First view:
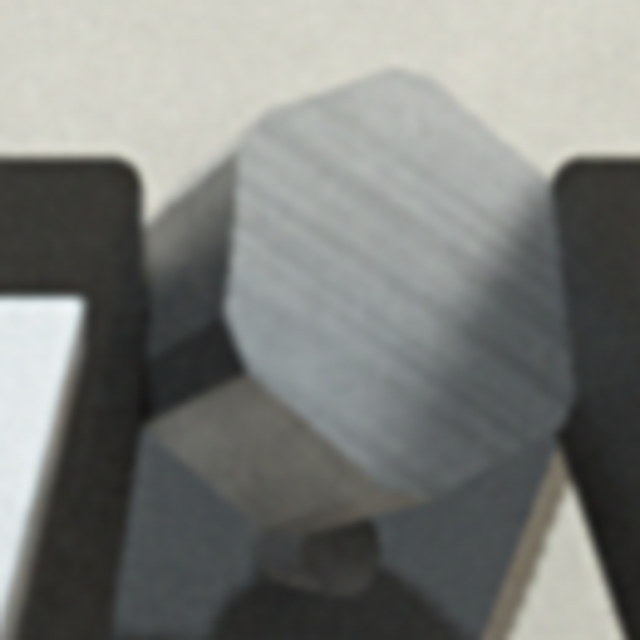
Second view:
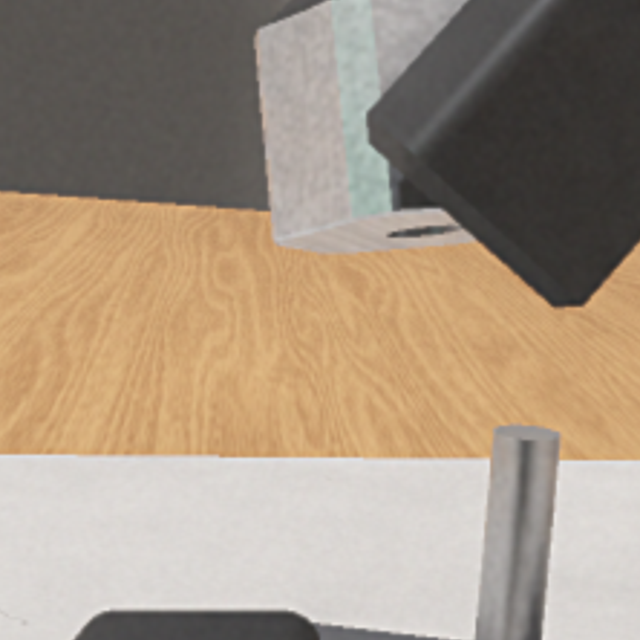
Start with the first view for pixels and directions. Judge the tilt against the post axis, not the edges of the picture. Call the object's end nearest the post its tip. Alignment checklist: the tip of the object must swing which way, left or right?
right
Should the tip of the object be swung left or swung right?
It should be swung right.
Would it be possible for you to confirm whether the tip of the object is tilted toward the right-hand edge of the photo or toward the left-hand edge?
It is tilted toward the left-hand edge.
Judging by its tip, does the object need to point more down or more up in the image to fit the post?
up
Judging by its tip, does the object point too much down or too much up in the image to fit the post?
down
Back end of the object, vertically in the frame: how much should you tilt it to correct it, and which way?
7°, down
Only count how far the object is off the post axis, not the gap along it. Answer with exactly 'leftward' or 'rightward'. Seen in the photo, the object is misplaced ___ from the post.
leftward
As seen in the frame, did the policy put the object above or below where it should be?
Above
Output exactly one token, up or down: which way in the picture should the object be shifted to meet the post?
down
